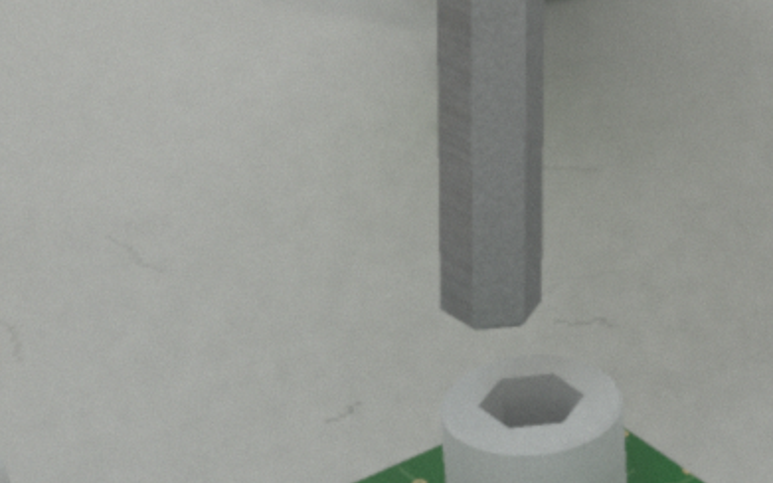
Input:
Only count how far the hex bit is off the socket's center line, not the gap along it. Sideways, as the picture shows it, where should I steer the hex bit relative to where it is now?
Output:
Further right
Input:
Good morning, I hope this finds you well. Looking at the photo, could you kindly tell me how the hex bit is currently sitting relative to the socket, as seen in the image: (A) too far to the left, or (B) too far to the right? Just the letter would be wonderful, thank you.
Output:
A
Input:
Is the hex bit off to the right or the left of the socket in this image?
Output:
The left
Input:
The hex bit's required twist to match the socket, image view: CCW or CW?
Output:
CW
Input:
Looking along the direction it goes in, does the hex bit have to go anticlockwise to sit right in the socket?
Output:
No
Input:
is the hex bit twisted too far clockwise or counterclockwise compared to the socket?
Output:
counterclockwise
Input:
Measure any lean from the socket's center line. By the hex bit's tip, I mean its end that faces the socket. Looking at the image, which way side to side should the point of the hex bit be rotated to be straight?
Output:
Right
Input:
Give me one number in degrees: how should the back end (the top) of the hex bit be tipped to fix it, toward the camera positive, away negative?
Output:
+2°
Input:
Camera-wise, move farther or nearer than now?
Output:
Farther
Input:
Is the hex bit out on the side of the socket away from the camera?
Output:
No
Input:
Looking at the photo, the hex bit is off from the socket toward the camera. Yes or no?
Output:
Yes
